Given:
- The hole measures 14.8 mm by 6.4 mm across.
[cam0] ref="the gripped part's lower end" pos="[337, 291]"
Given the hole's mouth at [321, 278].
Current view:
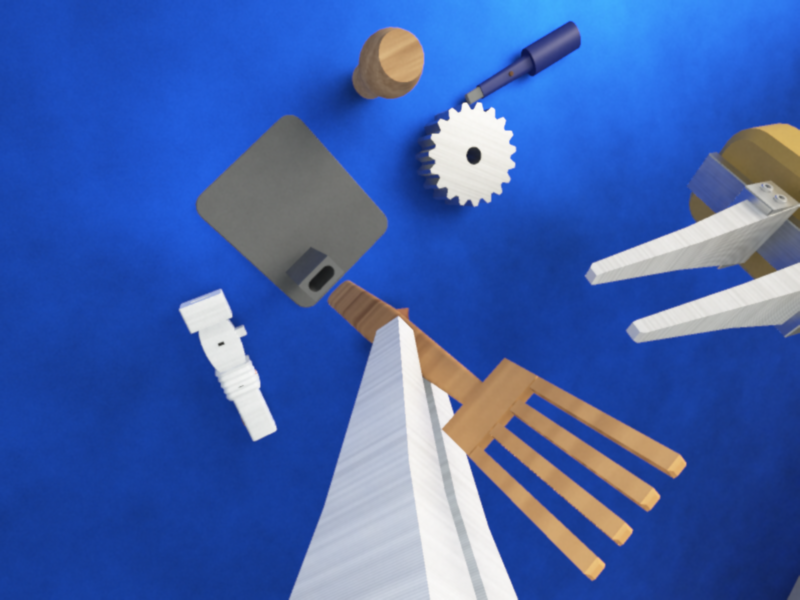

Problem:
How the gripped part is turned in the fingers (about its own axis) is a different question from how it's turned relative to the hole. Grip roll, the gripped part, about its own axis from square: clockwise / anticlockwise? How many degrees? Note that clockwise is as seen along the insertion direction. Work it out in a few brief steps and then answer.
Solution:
Across its leading end, its midline runs from [331, 297] to [344, 284]
Square in the fingers, that would run from [331, 297] to [344, 284]
So it's rolled about 0°
Answer: 0°
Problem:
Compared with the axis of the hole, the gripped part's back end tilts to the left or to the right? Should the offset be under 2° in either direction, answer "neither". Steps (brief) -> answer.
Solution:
Leading end at [337, 291]
50 mm back along its center line: [377, 320]
If it were straight, that would be at [376, 320]
The difference has a component of 0.1 px to the right
At about 3.05 px/mm, that's 0.1 / 3.05 = 0.0 mm
Its back end leans asin(0.0 / 50) = 0° that way
Answer: neither
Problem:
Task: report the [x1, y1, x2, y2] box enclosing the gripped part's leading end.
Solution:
[330, 283, 344, 298]
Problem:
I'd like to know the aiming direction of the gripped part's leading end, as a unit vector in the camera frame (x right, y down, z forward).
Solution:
[-0.37, -0.20, 0.91]
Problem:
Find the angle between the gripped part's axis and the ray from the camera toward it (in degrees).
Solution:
18°
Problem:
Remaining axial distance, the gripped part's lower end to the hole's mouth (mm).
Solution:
29.6 mm
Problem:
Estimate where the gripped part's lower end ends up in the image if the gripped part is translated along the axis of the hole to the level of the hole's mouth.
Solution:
[322, 279]
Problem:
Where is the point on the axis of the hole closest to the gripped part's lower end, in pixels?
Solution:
[337, 290]
